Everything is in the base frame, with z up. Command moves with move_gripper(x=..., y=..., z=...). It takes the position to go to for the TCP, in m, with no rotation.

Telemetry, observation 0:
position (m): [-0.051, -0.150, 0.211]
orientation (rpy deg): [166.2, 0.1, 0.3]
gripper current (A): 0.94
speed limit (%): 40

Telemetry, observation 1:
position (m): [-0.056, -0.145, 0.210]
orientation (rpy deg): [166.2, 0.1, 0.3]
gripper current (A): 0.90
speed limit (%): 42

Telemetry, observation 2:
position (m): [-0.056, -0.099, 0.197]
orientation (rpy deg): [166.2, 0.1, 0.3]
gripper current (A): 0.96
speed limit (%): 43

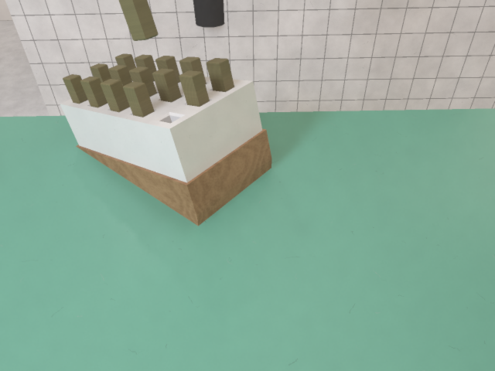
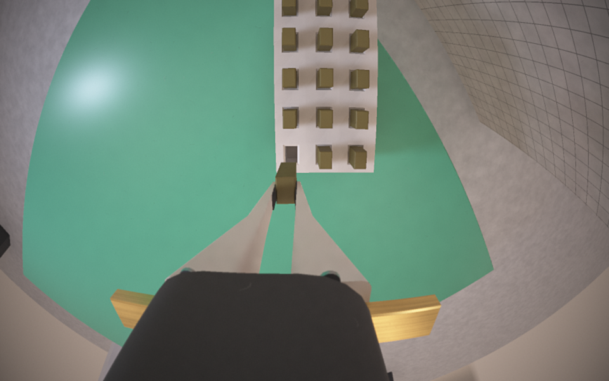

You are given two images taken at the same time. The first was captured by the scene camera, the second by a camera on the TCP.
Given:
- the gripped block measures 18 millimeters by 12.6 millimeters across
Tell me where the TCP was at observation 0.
[-0.051, -0.150, 0.211]
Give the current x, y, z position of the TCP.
[-0.056, -0.099, 0.197]
